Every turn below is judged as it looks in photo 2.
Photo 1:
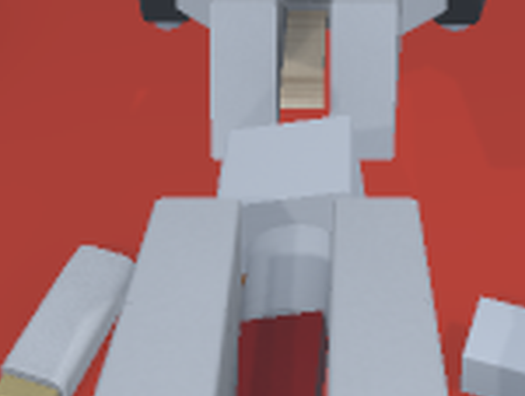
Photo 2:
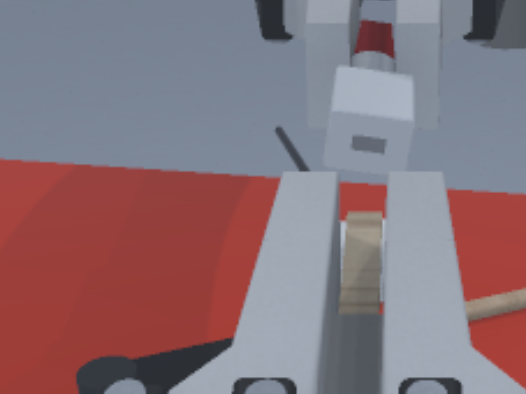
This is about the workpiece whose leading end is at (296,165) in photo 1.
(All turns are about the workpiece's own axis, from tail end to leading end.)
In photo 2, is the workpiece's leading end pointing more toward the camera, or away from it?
toward
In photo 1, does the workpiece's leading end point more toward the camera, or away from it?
away
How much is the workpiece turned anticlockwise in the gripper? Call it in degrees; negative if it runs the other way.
-9
